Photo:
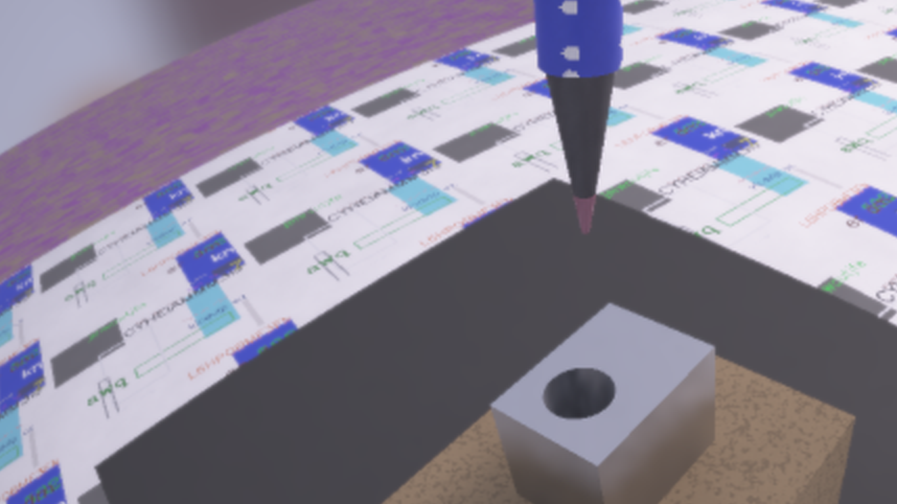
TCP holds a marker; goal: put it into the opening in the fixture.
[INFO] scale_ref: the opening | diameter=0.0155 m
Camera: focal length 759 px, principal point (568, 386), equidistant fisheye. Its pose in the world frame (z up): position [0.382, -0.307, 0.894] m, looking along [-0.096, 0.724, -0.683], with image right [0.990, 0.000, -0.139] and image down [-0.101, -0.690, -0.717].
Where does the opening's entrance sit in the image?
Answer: (579, 392)
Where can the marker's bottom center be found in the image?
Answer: (585, 231)
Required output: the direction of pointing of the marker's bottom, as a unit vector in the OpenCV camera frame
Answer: [0.04, 0.74, 0.68]
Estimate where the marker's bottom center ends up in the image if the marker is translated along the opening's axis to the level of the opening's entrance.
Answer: (612, 416)
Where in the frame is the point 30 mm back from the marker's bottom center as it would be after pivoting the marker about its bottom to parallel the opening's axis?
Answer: (559, 60)
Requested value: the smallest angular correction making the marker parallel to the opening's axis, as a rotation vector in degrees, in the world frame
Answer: [1, -6, 0]
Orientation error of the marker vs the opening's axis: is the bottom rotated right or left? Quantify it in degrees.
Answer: left, 5.9°
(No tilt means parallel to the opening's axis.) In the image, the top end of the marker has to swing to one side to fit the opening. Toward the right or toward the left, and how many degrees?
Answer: Toward the left, 5.9°
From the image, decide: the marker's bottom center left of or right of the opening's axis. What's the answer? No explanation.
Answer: right
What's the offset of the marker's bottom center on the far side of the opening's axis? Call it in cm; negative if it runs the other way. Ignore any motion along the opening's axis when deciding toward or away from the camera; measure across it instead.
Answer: -0.85
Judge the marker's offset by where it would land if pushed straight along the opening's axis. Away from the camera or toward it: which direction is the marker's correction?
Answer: Away from the camera.
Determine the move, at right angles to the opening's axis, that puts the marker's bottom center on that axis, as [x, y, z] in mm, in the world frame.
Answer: [-6.8, 8.0, 0.0]
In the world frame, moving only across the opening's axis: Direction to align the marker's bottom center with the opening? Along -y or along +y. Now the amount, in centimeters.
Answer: +y, 0.80 cm
